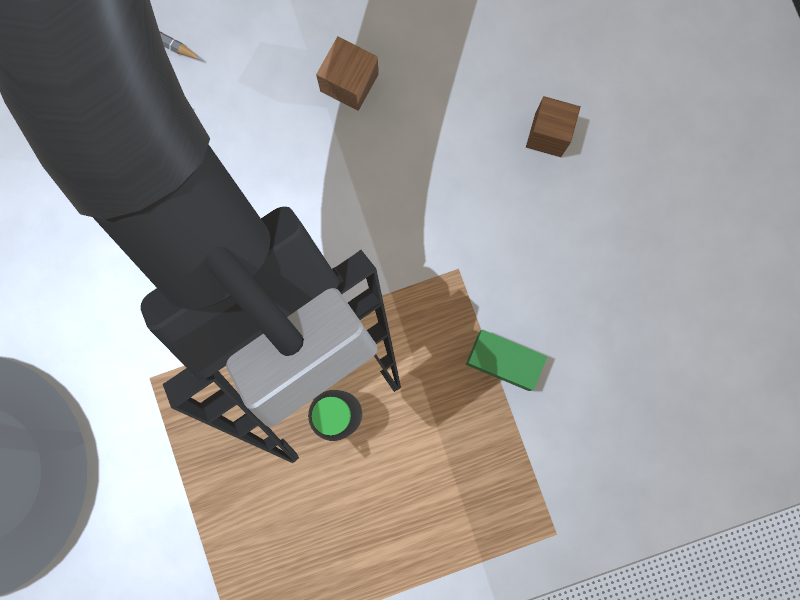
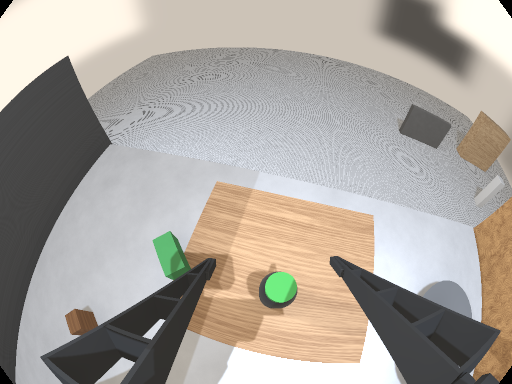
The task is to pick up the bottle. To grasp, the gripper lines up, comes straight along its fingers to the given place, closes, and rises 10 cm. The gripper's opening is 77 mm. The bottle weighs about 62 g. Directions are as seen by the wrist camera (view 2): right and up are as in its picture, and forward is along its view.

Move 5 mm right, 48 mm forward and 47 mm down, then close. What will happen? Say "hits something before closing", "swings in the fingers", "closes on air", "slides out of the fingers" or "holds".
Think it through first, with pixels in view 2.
Open fingertips: [233, 288] and [312, 287]
Their height above the table: 67 mm
Way in: clear.
The fingers overlap it by 23 mm from their tips.
Width at the pads: 32 mm
Once gripped, the pads press on it about 30° from head-on.
Weight: about 62 g
Center of mass: [276, 291]
The pads can hold that.
Answer: holds
